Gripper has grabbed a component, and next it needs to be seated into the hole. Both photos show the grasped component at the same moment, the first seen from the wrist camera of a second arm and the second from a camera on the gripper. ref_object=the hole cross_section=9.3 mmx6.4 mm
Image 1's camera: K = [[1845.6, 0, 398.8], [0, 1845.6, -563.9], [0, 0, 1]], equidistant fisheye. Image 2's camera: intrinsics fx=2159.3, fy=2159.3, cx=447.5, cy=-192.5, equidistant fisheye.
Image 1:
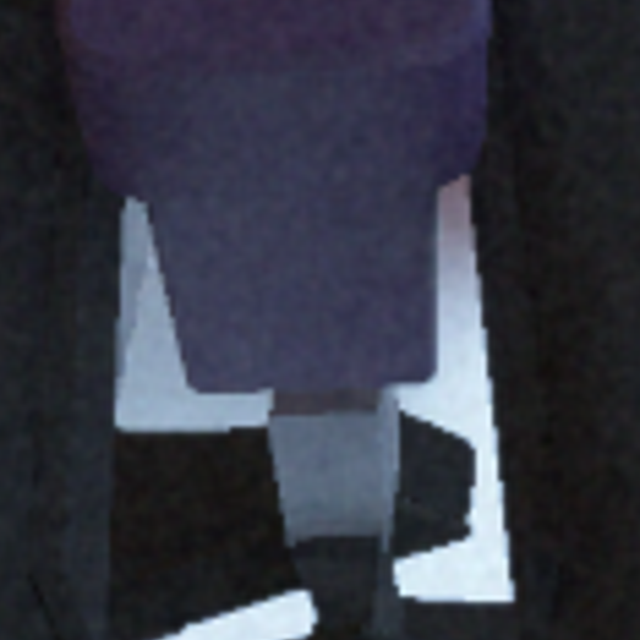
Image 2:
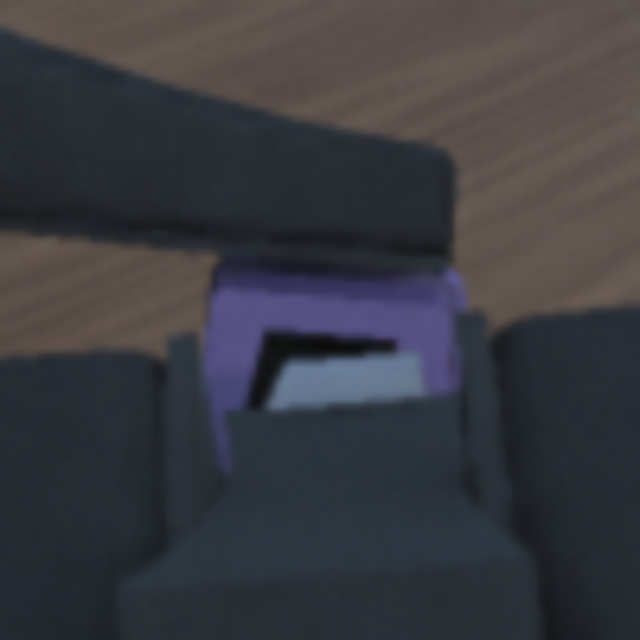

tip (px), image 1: (333, 353)
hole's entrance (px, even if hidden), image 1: (307, 255)
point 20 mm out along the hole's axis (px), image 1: (327, 441)
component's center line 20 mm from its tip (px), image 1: (347, 502)
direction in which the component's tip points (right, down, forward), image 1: [-0.01, -0.82, -0.57]
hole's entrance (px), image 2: (325, 390)
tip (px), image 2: (356, 411)
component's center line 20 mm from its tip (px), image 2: (351, 470)
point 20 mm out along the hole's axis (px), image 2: (313, 438)
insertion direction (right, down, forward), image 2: [-0.03, 0.16, 0.99]
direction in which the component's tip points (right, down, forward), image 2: [-0.03, 0.16, 0.99]
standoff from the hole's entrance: 13.3 mm
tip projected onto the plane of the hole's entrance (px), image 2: (359, 382)
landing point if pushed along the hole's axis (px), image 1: (320, 219)
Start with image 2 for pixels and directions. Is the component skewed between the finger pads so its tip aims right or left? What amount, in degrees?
left, 0.1 deg
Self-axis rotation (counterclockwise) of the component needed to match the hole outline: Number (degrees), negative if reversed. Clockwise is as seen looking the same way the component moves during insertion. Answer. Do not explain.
-9.7
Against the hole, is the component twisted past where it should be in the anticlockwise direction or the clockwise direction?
anticlockwise
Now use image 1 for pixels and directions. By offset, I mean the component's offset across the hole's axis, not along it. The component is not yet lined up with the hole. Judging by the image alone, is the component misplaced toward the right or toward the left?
Toward the right
